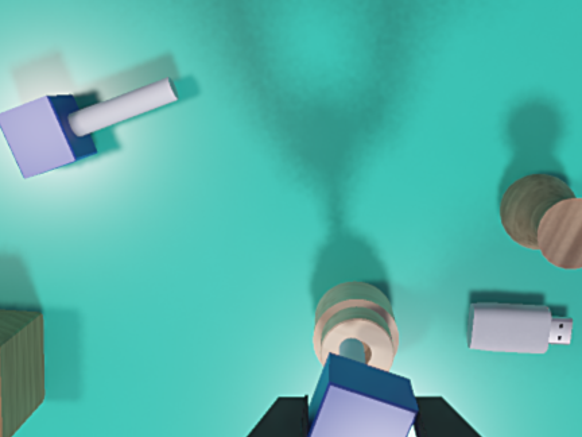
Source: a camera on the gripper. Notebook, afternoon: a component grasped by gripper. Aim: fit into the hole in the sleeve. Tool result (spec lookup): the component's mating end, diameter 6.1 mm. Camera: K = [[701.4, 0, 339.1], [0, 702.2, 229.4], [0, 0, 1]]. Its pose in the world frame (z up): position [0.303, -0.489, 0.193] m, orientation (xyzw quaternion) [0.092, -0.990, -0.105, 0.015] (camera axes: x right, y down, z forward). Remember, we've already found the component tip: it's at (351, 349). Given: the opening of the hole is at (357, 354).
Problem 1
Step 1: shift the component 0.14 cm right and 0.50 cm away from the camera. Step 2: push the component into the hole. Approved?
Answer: Yes. It's already straight, so go ahead.
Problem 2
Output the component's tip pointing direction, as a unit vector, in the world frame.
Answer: [0.00, 0.00, -1.00]
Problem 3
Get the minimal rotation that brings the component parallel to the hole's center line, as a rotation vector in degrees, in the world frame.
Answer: [0, 0, 0]
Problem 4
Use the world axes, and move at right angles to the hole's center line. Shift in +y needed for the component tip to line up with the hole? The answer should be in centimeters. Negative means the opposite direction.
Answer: +0.45
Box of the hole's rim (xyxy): [343, 340, 371, 367]
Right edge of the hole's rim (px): (371, 353)
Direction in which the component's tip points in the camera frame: [-0.01, -0.21, 0.98]
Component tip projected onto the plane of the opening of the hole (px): (350, 336)
